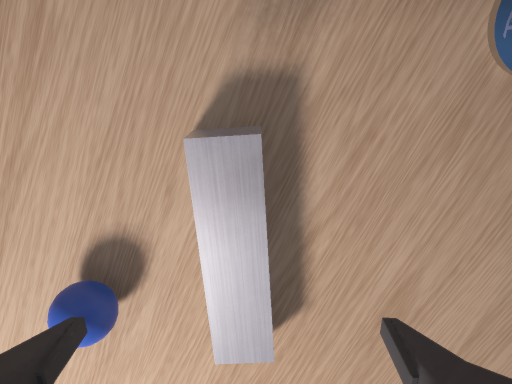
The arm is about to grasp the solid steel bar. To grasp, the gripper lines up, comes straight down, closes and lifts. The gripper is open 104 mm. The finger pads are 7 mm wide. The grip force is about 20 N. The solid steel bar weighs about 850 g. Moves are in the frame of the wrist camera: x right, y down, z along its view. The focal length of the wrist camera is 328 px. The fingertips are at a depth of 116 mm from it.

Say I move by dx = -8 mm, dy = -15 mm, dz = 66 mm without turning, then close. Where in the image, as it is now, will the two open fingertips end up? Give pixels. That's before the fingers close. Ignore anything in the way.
(132, 250) and (320, 250)

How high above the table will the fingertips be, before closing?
10 mm

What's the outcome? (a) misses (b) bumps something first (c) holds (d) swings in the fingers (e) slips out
c

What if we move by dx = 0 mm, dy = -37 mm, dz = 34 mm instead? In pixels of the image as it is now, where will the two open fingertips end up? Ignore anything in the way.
(124, 214) and (352, 214)

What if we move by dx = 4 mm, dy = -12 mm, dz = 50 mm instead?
(145, 260) and (350, 260)

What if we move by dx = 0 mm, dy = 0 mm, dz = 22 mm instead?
(113, 303) and (360, 303)

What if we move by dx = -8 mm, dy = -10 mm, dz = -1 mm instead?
(62, 297) and (358, 297)

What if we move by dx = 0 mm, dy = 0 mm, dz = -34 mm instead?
(16, 378) and (433, 380)

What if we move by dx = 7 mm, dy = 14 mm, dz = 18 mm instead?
(126, 340) and (382, 341)
